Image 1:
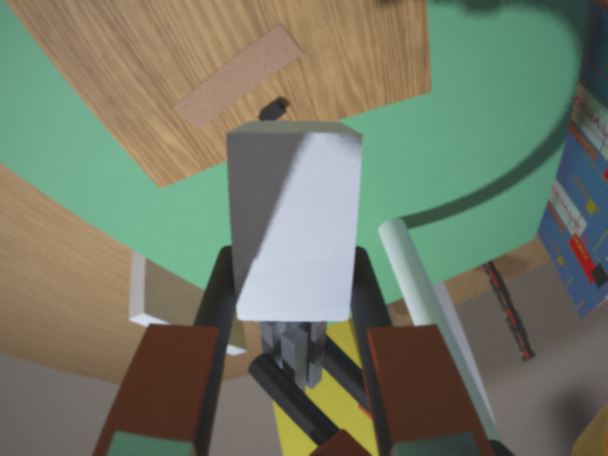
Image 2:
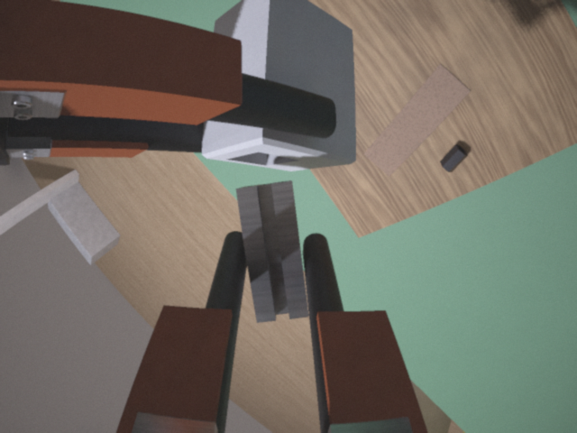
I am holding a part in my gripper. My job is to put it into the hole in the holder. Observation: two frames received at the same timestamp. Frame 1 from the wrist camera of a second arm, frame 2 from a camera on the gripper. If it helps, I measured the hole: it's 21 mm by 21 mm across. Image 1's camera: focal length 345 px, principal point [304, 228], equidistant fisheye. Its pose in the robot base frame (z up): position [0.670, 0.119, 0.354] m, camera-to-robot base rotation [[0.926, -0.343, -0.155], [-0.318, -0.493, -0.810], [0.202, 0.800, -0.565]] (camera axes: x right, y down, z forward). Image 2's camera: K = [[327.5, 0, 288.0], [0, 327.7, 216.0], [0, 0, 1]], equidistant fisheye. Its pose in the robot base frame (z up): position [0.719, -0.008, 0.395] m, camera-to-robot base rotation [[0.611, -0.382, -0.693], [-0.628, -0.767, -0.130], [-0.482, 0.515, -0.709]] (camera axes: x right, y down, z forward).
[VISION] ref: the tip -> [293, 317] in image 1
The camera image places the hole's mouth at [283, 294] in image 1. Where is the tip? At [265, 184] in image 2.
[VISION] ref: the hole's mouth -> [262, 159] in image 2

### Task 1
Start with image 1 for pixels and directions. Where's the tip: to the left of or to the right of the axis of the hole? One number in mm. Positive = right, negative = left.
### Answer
3.8
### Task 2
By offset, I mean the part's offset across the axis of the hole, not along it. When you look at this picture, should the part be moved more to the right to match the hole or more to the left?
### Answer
left
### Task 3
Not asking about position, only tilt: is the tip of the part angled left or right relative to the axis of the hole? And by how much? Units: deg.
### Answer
0°
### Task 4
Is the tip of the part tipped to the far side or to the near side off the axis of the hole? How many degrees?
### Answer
12° to the near side
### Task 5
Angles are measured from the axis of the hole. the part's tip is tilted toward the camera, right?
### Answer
yes
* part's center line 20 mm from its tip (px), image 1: [293, 346]
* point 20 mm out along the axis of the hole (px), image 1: [284, 333]
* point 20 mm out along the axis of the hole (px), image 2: [261, 210]
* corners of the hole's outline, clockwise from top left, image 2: [226, 159], [258, 152], [300, 160], [266, 165]
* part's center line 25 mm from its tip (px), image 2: [274, 248]
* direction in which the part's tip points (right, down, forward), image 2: [-0.13, -0.98, -0.13]
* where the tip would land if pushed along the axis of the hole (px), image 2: [266, 157]
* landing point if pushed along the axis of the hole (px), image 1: [293, 296]
